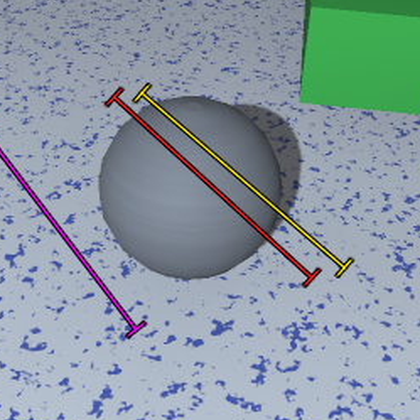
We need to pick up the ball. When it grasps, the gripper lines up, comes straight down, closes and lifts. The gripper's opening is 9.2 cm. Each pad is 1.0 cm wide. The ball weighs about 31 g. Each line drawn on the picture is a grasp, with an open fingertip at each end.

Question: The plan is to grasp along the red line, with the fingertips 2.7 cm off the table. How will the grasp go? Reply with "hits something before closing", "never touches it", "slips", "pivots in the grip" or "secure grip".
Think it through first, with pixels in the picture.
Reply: Open fingertips: [114, 97] and [311, 277]
Way in: clear.
The fingers overlap it by 1.9 cm from their tips.
Width at the pads: 4.5 cm
Once gripped, the pads press on it about 10° from head-on.
Weight: about 31 g
Center of mass: [191, 188], 0.2 cm horizontally from the middle of where it's gripped
The pads can hold that.
Answer: secure grip
